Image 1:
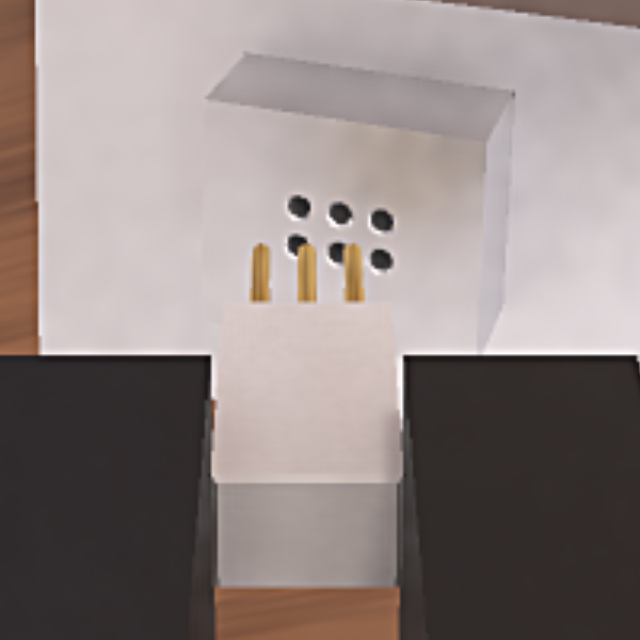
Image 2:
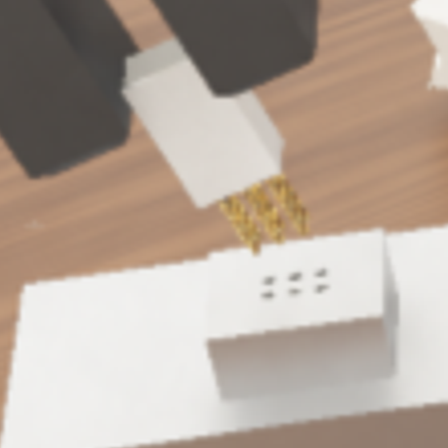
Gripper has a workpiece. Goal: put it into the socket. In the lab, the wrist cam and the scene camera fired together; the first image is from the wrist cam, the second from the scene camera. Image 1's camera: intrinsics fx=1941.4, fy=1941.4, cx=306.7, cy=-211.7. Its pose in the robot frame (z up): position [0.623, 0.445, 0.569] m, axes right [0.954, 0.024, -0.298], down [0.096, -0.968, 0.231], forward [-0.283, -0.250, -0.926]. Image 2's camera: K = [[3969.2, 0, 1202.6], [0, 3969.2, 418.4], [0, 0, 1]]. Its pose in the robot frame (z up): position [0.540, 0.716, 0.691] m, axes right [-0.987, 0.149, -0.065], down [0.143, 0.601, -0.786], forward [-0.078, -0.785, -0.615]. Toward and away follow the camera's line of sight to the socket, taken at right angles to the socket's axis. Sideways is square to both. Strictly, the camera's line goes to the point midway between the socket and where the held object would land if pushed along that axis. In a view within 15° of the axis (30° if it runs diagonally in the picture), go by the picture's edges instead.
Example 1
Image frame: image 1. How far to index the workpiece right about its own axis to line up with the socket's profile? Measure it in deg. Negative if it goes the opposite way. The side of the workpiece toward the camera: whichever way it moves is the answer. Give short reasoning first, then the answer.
Across its leading end, its midline runs from [255, 271] to [359, 271]
Matched to the socket, that would run from [255, 271] to [359, 272]
So it's rolled about 1° left
Final answer: +1
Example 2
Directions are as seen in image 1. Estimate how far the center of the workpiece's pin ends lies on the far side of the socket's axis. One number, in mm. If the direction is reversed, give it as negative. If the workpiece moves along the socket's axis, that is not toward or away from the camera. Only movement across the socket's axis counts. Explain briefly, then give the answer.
Image 1: leading end at [307, 271], socket at [338, 234]
Image 2: leading end at [282, 236], socket at [295, 283]
Let g be the gap along the axis, d the offset away from image 1's camera, and s the offset to the right in image 1
s ≈ -0.4 mm
In image 1 it looks 2.7 mm out along the axis: 0.52 g + 0.86 d = 2.7
In image 2 it looks 4.7 mm out along the axis: 0.83 g + 0.44 d + 0.34 s = 4.7
Solving: g = 6.1 mm, d = -0.6 mm
Final answer: -0.6
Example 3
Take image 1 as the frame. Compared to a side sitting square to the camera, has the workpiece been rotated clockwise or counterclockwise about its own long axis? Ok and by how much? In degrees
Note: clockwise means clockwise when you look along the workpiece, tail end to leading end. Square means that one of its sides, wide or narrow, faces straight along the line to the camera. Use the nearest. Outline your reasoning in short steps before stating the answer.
Across its leading end, its midline runs from [255, 271] to [359, 271]
Square to the camera, that would run from [255, 271] to [359, 271]
So it's rolled about 0°
Final answer: 0°
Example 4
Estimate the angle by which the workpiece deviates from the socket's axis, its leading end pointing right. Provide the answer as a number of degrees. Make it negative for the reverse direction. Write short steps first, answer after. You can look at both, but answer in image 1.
Leading end at [307, 271]
20 mm back along its center line: [307, 505]
If it were straight, that would be at [177, 472]
The difference has a component of 126.9 px right
At about 22.05 px/mm, that's 126.9 / 22.05 = 5.8 mm
Its tail end leans asin(5.8 / 20) = 17° that way, so its leading end points left
Final answer: -17
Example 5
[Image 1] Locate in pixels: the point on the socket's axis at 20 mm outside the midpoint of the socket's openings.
[223, 415]
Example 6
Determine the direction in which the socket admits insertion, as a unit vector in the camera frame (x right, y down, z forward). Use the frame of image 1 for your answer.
[0.30, -0.23, 0.93]
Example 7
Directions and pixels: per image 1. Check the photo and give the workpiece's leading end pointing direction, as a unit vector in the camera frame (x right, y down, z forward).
[0.00, -0.30, 0.95]
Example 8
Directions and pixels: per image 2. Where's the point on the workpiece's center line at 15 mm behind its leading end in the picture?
[203, 115]
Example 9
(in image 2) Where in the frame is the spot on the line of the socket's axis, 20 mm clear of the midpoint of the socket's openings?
[251, 113]
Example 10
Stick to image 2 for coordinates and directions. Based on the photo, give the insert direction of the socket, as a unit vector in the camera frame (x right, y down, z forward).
[0.07, 0.79, 0.61]
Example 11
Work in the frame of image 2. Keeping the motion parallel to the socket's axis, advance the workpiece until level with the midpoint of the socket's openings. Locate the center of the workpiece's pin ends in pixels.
[295, 288]
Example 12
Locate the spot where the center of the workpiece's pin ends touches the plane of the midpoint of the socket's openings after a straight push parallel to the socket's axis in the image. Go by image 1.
[338, 222]
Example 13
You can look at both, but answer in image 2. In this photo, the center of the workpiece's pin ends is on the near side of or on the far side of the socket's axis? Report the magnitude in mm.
0.7 mm to the near side
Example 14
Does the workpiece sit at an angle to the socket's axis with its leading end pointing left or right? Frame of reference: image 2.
right
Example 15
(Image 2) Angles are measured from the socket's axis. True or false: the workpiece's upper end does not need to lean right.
false
